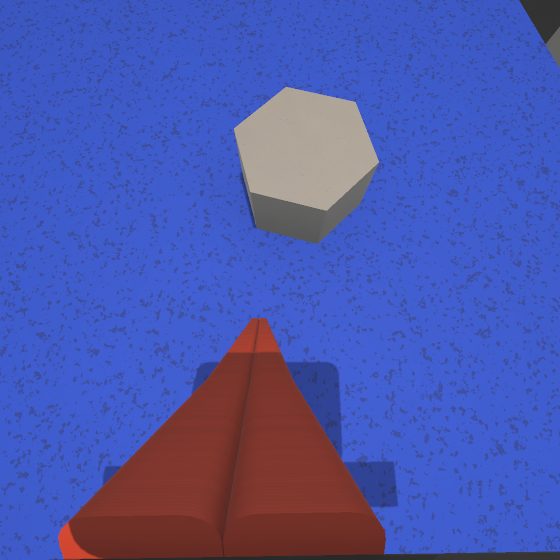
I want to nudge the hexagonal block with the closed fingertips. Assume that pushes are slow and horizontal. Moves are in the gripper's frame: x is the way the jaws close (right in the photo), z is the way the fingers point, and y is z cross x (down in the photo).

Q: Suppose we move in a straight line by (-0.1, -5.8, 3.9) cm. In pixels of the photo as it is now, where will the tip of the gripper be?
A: (258, 190)

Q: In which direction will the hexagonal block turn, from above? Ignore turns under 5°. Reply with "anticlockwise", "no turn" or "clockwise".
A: clockwise
